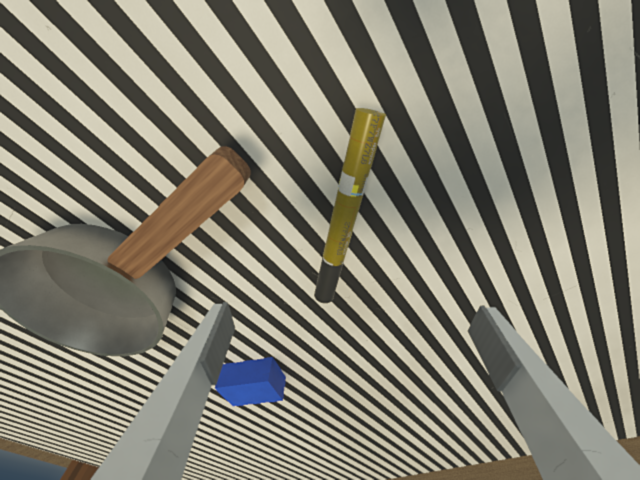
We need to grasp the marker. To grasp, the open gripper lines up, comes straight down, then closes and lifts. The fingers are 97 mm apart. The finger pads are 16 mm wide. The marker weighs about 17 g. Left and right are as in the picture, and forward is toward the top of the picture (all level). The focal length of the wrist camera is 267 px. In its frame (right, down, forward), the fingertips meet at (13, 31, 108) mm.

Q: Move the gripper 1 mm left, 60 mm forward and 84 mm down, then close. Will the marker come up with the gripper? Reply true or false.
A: true

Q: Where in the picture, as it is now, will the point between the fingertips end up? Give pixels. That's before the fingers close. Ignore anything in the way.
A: (346, 115)
